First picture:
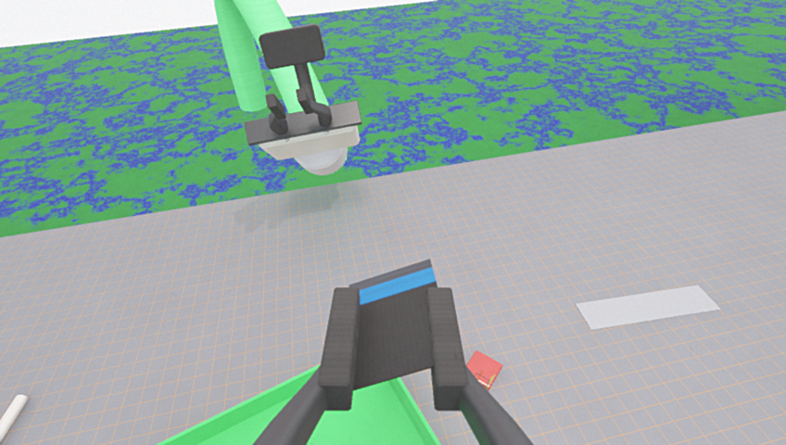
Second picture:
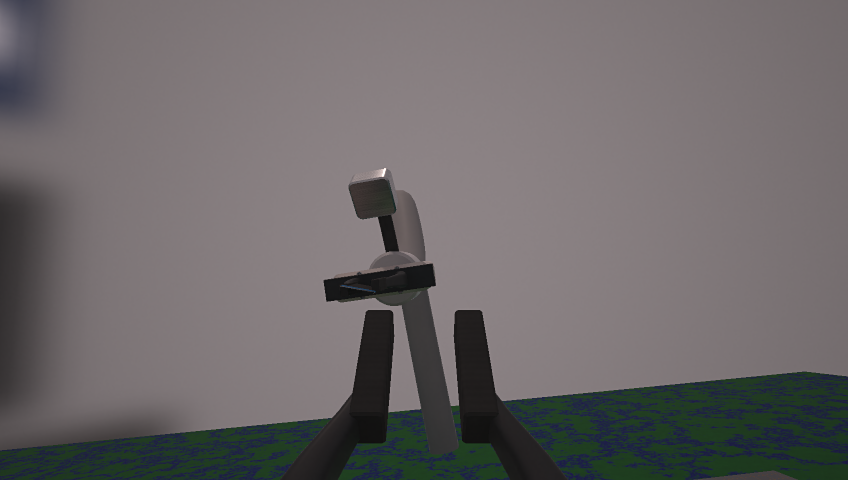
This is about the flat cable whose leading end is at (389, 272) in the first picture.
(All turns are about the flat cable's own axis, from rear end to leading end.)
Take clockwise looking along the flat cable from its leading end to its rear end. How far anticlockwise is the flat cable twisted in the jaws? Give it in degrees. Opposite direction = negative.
-19
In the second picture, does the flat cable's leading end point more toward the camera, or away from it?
toward
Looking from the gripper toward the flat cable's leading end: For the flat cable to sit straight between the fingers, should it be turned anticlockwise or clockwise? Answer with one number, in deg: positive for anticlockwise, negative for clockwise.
-19
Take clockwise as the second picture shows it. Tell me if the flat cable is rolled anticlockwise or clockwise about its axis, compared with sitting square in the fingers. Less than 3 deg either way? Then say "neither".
clockwise
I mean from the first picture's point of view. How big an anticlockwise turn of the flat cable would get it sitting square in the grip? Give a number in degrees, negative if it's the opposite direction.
-19
